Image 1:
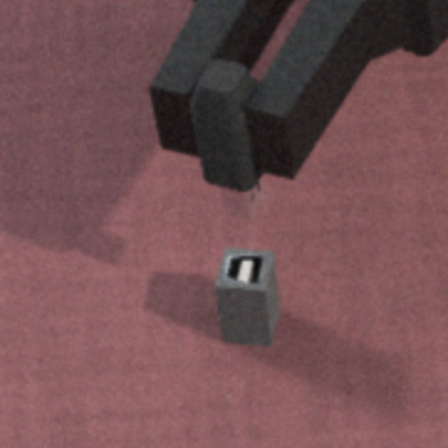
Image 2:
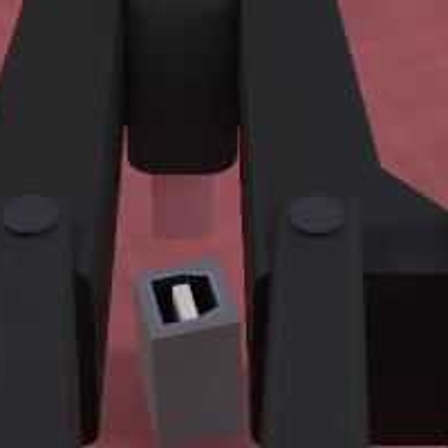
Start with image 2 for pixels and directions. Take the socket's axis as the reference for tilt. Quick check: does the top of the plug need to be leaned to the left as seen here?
Yes.

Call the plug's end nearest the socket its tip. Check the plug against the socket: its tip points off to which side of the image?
Left

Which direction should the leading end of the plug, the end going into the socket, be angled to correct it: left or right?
right

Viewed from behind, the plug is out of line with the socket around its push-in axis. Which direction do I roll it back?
Counterclockwise

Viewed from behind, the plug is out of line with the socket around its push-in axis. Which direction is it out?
Clockwise

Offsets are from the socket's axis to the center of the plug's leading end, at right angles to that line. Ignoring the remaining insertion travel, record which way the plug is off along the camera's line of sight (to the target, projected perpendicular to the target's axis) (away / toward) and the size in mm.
Toward, 4.1 mm

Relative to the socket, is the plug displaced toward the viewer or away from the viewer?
Toward the viewer
